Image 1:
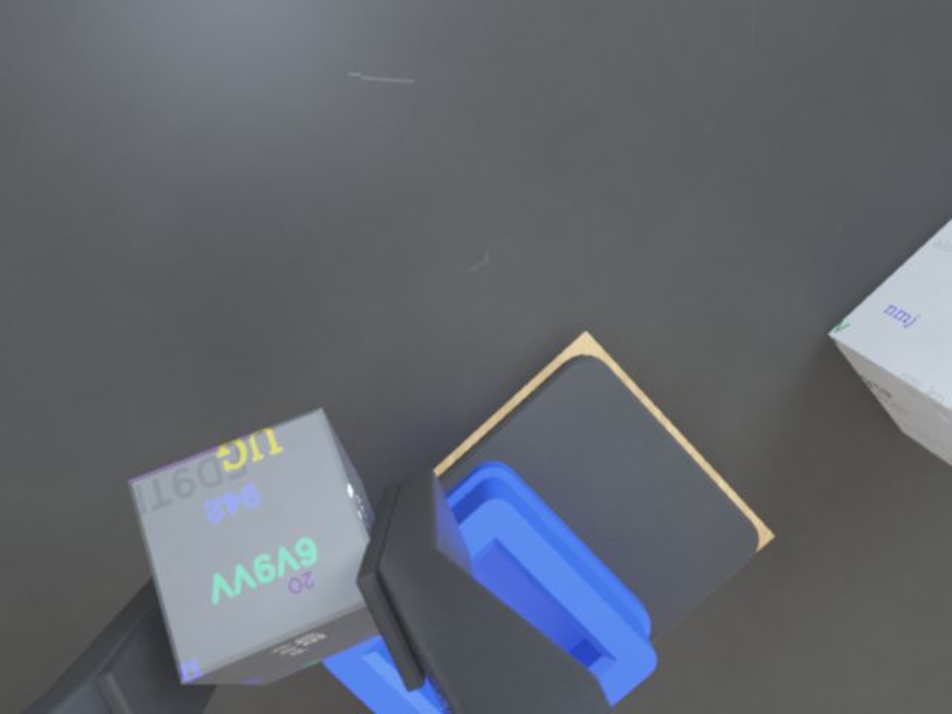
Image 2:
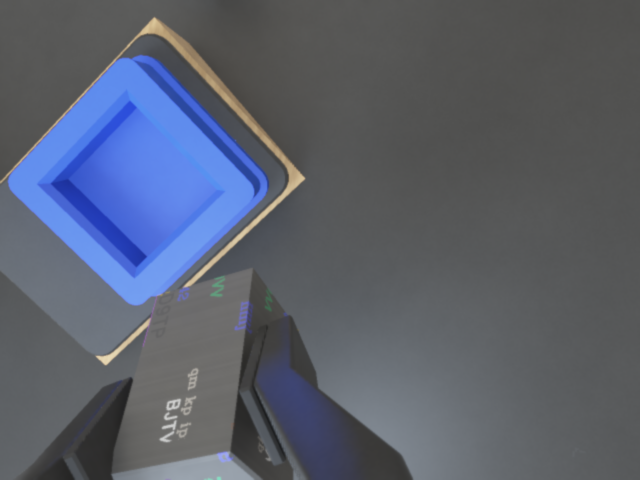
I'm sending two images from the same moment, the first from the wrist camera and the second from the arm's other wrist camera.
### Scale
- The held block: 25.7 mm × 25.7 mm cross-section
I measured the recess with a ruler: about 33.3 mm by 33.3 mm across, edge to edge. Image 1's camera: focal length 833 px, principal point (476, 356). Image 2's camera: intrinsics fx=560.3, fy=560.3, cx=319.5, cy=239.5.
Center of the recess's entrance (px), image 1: (490, 658)
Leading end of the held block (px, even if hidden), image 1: (316, 579)
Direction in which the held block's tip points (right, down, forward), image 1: [-0.01, 0.37, 0.93]
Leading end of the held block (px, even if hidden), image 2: (230, 311)
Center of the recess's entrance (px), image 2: (130, 187)
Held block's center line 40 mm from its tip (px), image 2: (206, 472)
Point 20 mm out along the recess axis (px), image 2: (101, 198)
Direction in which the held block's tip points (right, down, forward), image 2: [0.01, -0.70, 0.72]
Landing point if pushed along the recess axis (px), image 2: (244, 285)
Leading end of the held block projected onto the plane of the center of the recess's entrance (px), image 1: (334, 530)
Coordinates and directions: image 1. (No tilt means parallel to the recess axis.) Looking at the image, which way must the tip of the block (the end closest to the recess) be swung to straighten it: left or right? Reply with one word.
left
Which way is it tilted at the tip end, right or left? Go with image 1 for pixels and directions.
right
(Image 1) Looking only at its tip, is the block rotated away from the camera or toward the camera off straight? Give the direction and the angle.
Away from the camera, 31°
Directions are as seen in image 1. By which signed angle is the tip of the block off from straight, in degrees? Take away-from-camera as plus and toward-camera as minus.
+31°
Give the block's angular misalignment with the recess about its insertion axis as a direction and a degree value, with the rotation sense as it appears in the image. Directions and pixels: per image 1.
clockwise 21 deg
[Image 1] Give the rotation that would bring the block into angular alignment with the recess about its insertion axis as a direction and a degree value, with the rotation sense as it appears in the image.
anticlockwise 21 deg
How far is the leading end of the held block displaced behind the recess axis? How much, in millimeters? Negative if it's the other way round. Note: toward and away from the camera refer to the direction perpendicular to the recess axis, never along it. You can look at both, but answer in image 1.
-24.5
